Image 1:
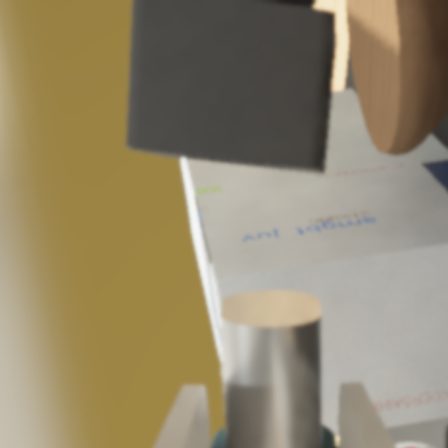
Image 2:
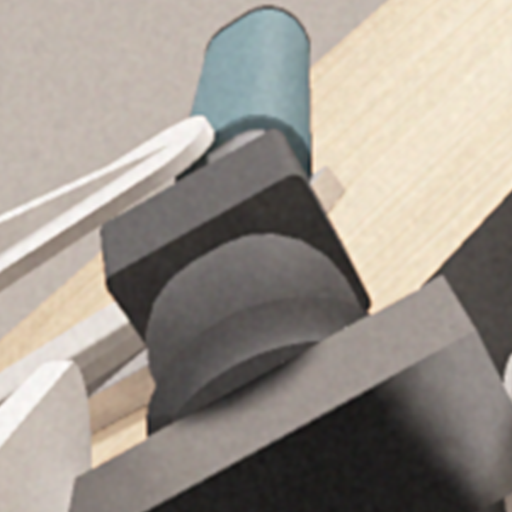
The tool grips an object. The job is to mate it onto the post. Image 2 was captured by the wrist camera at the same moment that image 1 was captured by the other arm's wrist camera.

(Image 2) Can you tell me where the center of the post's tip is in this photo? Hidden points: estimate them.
(238, 221)

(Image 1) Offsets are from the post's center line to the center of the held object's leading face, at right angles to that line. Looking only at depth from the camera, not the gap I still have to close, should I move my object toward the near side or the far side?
Toward the near side.

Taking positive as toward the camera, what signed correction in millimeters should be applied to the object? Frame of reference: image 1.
+2 mm

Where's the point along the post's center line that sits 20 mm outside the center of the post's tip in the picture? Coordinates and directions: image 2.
(233, 267)

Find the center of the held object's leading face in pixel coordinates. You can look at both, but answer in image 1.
(235, 163)

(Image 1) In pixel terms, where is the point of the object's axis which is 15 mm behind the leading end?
(243, 51)

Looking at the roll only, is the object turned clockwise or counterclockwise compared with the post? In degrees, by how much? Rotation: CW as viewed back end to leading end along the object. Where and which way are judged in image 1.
Clockwise, 5°

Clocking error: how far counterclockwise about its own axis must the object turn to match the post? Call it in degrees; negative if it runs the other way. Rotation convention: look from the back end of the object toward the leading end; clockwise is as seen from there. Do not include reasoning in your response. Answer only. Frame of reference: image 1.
5

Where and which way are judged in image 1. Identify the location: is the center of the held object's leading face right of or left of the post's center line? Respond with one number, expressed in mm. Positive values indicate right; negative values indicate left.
-4

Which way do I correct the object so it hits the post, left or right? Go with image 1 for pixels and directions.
right

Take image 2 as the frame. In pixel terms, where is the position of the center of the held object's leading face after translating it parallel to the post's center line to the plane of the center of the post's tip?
(233, 195)

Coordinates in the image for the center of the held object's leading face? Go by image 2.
(227, 242)

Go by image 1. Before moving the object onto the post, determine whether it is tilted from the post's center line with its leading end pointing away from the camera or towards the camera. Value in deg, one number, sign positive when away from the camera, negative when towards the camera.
-7

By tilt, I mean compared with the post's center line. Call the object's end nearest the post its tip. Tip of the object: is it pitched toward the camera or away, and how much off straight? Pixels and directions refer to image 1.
Toward, 7°

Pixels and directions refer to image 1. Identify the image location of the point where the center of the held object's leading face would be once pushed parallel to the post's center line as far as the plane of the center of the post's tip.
(241, 304)

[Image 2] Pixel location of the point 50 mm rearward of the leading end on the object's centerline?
(275, 402)

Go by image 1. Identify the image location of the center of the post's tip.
(270, 307)

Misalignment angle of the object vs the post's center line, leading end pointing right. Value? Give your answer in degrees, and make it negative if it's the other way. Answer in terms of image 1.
-7

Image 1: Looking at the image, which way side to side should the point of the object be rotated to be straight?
Right

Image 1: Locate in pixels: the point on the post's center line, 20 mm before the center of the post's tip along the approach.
(266, 169)

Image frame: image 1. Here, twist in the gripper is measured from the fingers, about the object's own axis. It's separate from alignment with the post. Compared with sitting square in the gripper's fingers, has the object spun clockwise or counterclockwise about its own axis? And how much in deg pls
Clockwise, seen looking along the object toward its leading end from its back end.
Counterclockwise, 27°

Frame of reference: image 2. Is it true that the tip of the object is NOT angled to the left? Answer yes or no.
no

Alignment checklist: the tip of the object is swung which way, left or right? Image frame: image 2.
left

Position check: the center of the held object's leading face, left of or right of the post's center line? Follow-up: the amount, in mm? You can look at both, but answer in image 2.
Left, 1 mm

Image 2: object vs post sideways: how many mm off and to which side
1 mm, left
